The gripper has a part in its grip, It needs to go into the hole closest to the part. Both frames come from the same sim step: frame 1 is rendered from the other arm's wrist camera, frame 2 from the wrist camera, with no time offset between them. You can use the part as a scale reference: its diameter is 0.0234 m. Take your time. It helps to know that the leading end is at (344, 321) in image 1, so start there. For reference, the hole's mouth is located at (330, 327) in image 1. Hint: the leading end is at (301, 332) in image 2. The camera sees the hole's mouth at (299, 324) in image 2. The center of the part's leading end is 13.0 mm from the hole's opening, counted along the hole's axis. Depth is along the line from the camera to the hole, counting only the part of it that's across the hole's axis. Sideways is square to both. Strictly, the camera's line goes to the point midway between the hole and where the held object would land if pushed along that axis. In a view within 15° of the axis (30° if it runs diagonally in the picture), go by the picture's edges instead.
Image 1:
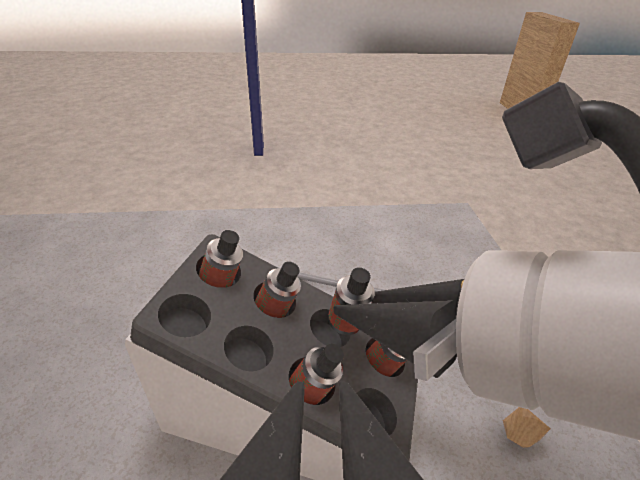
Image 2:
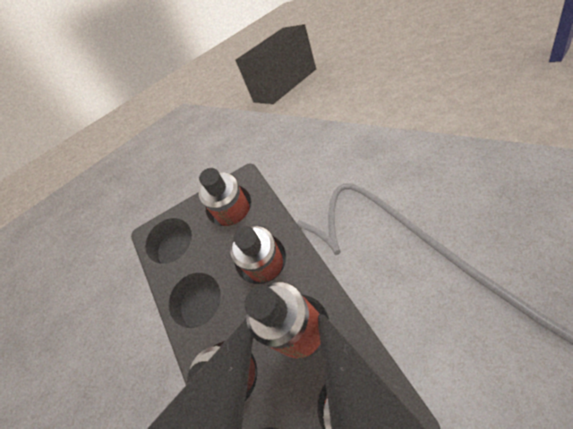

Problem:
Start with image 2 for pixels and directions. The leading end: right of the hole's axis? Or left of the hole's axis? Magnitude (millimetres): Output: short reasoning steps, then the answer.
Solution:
Leading end at (301, 332), hole at (299, 324)
Gap along the axis ≈ 13.0 mm
Pushed straight in, it lands at (304, 334)
Its miss has a component of 4.1 px right
Scale that way ≈ 1.96 px/mm
Offset = 4.1 / 1.96 = 2.1 mm
So: right, 2.1 mm

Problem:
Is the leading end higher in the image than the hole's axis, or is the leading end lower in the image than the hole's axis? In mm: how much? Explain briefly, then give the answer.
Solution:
Leading end at (301, 332), hole at (299, 324)
Gap along the axis ≈ 13.0 mm
Pushed straight in, it lands at (304, 334)
Its miss has a component of 9.6 px down in the image
Scale that way ≈ 2.1 px/mm
Offset = 9.6 / 2.1 = 4.6 mm
So: lower, 4.6 mm

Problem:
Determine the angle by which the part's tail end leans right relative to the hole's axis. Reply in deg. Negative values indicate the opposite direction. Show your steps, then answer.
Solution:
Leading end at (301, 332)
30 mm back along its center line: (279, 315)
If it were straight, that would be at (294, 325)
The difference has a component of 15.5 px left
At about 2.6 px/mm, that's 15.5 / 2.6 = 6.0 mm
Its tail end leans asin(6.0 / 30) = 12° that way, so its leading end points right
So: -12

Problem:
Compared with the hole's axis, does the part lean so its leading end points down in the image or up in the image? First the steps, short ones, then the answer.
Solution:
Leading end at (301, 332)
30 mm back along its center line: (279, 315)
If it were straight, that would be at (294, 325)
The difference has a component of 10.7 px up in the image
At about 2.77 px/mm, that's 10.7 / 2.77 = 3.9 mm
Its tail end leans asin(3.9 / 30) = 7° that way, so its leading end points down in the image
So: down
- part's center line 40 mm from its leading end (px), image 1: (357, 284)
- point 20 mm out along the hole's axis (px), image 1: (342, 311)
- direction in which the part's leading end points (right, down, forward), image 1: [-0.15, 0.69, 0.71]
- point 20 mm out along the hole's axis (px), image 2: (295, 320)
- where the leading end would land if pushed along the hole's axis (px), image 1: (336, 331)

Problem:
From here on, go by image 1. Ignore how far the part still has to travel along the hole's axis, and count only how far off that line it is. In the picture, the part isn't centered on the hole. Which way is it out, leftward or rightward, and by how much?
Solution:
Rightward, 5.0 mm

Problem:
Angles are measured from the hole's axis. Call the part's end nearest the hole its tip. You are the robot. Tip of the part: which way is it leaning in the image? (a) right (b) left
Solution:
a

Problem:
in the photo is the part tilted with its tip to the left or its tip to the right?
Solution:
right
